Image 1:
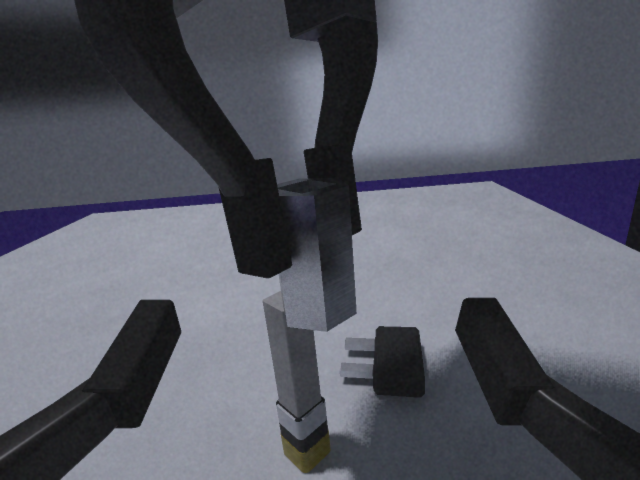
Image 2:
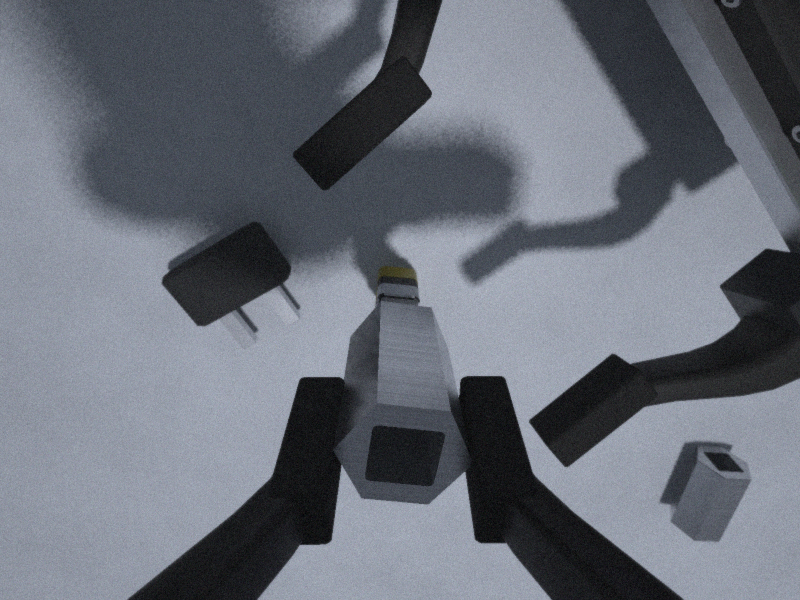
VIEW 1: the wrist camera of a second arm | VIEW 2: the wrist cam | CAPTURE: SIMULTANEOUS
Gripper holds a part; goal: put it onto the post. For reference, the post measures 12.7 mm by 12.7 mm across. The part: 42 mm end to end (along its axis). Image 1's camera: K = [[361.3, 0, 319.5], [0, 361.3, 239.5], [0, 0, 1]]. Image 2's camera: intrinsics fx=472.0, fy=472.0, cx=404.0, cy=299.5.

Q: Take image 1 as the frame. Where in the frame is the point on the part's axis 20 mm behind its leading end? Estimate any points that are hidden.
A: (312, 255)
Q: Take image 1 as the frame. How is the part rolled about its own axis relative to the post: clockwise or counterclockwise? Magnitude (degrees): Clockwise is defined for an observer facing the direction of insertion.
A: Clockwise, 2°
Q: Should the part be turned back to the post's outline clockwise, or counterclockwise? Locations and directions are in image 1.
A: counterclockwise
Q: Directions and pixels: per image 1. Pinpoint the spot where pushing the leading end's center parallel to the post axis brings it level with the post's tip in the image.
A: (318, 310)
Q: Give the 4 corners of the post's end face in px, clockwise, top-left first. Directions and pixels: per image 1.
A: (261, 300), (288, 286), (310, 297), (283, 312)
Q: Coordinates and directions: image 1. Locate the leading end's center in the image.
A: (318, 310)
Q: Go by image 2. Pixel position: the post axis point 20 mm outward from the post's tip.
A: (401, 439)
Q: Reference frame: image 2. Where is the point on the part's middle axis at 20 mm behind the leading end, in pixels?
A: (401, 386)
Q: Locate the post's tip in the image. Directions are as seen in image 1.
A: (286, 298)
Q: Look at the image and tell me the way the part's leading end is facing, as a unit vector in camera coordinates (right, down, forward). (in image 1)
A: [0.09, 0.93, 0.35]
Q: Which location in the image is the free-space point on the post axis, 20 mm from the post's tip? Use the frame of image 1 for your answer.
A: (278, 247)
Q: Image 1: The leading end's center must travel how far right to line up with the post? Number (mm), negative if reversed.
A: -10.7
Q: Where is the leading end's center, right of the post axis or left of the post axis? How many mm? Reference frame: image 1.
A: Right, 10.7 mm
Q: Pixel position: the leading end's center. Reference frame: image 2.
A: (399, 341)
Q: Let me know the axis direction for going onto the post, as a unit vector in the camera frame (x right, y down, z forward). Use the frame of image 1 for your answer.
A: [0.09, 0.93, 0.35]
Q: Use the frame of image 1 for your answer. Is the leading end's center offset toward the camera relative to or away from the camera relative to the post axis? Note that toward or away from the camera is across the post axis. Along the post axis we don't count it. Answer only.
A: Toward
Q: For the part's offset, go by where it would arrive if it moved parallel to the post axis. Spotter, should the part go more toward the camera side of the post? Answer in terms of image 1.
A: No
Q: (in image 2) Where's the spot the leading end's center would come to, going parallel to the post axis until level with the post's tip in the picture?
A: (399, 341)
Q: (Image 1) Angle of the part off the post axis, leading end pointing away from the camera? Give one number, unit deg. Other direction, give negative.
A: 0
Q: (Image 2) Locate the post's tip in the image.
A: (399, 390)
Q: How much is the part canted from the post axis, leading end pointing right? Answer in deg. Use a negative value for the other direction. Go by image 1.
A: 0
